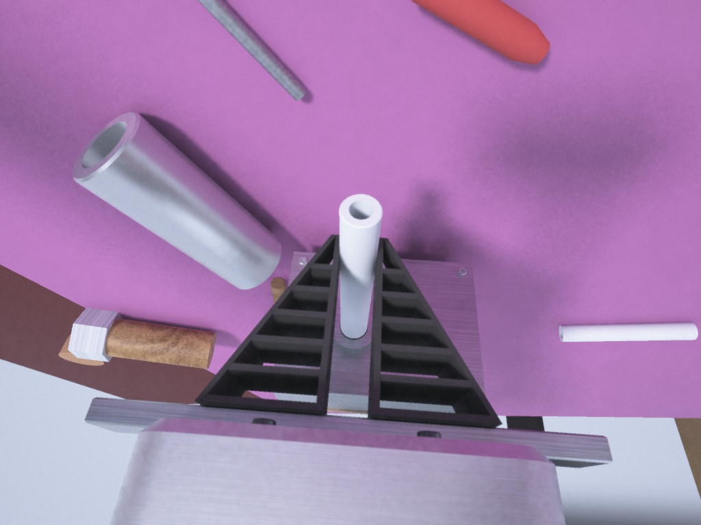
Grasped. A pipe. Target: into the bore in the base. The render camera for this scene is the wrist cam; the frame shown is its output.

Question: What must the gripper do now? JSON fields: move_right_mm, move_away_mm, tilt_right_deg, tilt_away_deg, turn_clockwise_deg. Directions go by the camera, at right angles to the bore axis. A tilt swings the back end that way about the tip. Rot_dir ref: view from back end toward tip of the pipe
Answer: {"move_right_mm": 0.0, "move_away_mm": -0.2, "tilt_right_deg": 0, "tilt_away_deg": 0, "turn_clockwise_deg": 0}
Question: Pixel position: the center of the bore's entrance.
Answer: (353, 326)
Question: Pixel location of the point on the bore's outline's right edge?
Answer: (367, 327)
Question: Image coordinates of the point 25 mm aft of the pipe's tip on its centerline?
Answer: (355, 301)
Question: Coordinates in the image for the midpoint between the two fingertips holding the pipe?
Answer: (358, 245)
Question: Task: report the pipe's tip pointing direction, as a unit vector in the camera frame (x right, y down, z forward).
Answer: [-0.02, 0.52, 0.85]
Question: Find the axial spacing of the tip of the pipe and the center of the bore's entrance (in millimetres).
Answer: 0.2
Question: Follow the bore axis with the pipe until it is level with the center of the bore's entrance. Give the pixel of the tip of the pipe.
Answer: (353, 326)
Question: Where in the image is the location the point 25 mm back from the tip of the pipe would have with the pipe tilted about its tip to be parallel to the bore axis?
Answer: (355, 301)
